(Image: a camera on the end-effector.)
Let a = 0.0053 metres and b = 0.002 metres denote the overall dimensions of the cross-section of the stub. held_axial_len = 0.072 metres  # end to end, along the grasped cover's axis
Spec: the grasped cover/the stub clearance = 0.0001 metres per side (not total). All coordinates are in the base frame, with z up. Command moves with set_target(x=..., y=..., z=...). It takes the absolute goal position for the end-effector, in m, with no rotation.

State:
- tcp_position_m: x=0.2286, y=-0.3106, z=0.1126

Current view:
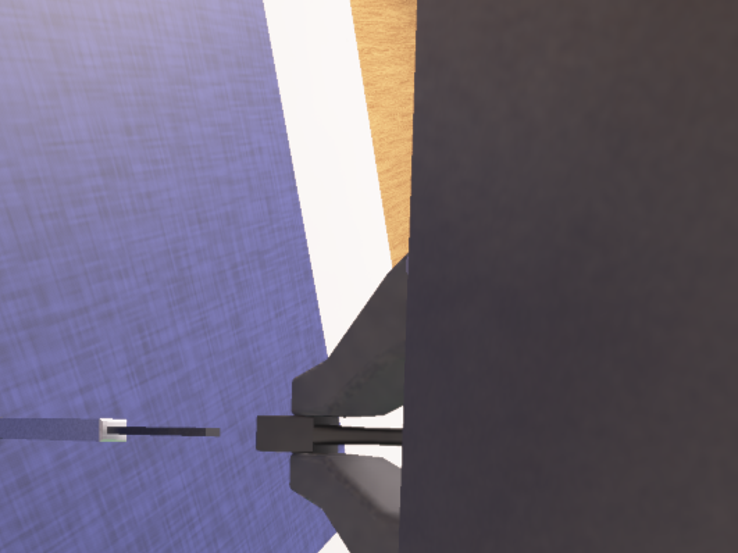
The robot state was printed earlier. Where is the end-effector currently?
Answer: x=0.2286, y=-0.3106, z=0.1126
